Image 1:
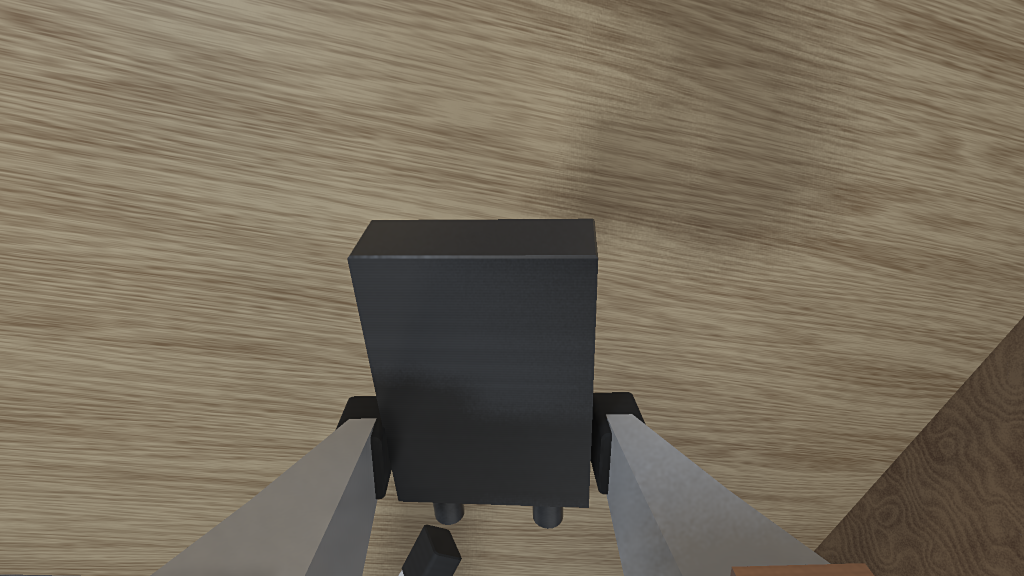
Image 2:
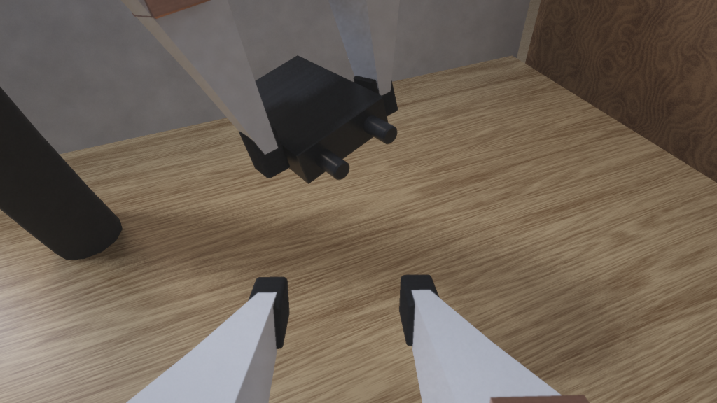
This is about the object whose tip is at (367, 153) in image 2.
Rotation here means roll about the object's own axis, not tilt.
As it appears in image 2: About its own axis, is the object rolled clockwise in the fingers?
No
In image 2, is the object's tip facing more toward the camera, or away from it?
Toward
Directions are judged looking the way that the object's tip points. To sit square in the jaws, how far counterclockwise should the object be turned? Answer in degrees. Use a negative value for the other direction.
6
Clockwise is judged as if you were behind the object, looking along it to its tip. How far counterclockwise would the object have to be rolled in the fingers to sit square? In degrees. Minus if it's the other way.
6
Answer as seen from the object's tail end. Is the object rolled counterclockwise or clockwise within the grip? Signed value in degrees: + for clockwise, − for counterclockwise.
6
